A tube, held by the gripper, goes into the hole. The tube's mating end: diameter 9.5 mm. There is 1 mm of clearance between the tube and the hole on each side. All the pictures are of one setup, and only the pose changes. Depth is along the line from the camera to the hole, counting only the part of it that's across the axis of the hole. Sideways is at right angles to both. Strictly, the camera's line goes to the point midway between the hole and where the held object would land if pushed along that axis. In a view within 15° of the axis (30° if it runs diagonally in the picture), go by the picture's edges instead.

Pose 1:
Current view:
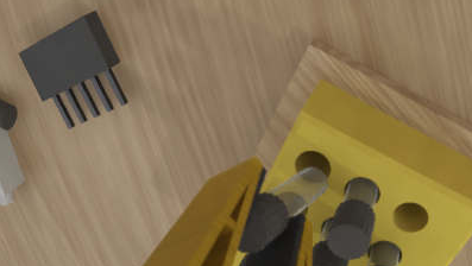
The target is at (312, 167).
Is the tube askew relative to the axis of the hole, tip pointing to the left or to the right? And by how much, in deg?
Right, 12°

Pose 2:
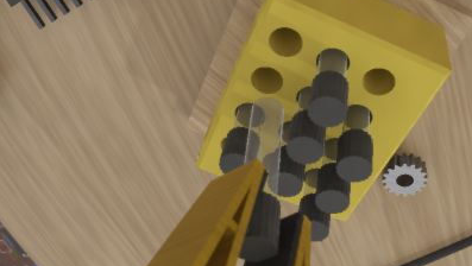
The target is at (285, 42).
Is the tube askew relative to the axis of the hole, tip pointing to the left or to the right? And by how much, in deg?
Left, 5°

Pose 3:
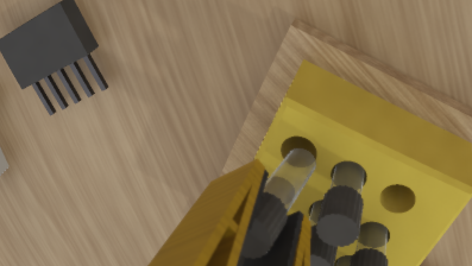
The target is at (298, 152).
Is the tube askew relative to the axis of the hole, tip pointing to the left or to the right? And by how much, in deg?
Right, 8°

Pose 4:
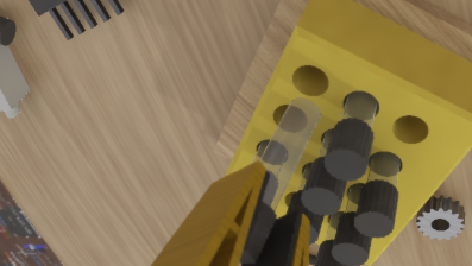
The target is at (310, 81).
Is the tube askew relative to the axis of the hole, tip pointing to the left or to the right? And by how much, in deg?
Right, 5°

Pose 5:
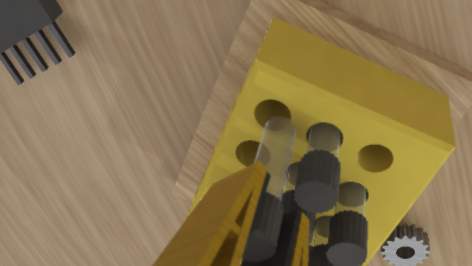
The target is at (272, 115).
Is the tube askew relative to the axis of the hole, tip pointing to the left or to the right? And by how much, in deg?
0°

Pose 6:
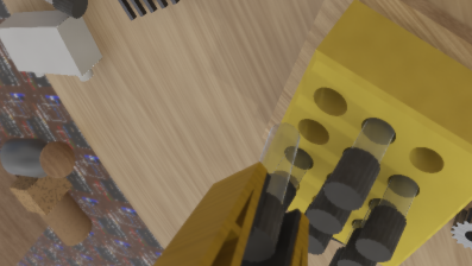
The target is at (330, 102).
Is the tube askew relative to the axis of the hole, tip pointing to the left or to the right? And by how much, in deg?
Left, 10°

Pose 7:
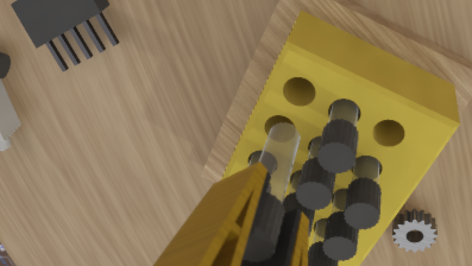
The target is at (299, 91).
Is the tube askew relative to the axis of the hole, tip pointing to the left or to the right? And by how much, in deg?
0°

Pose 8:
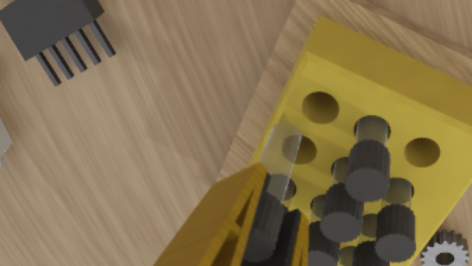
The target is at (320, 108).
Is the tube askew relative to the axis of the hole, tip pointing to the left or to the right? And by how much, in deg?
Right, 1°
